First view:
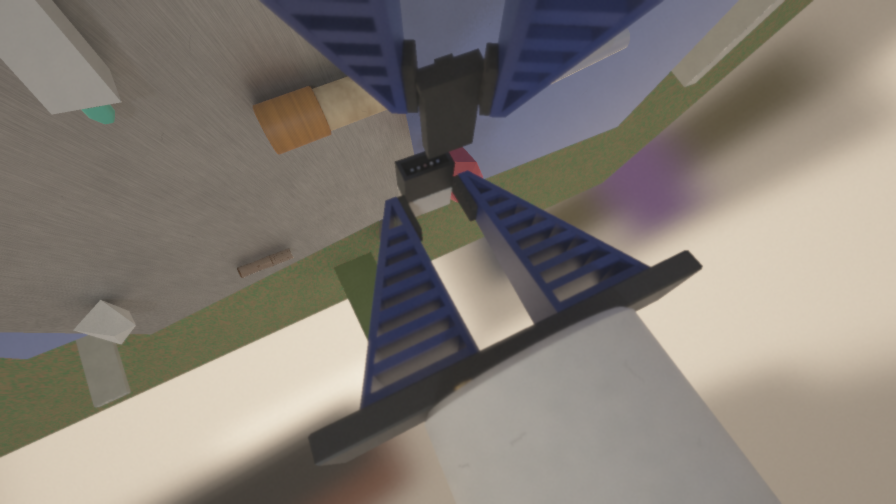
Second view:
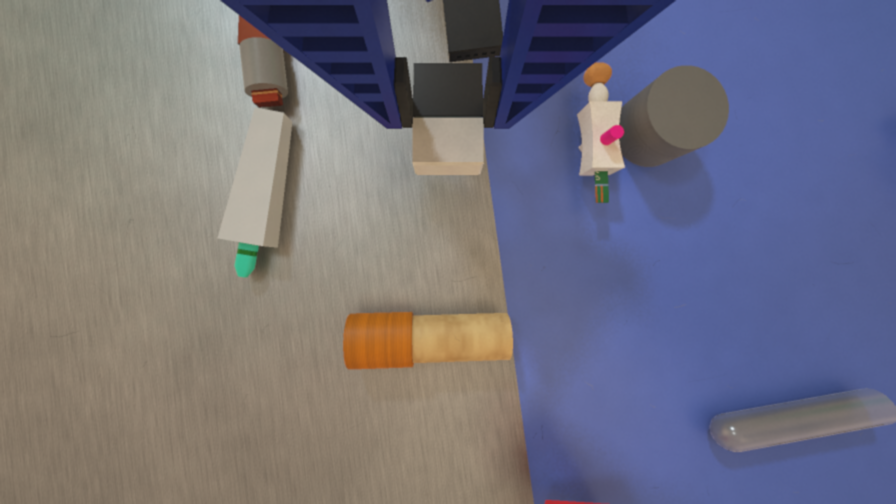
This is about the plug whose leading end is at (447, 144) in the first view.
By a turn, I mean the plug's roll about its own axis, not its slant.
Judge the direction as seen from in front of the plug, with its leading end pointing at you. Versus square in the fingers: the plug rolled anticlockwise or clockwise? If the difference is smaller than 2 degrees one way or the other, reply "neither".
Clockwise

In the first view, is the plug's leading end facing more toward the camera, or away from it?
Away

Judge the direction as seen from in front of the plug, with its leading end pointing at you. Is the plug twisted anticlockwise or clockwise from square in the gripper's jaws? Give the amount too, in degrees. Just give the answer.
24 degrees clockwise

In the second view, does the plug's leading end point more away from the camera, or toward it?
Toward

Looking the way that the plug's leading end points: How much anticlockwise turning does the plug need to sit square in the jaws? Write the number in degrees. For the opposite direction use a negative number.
-24
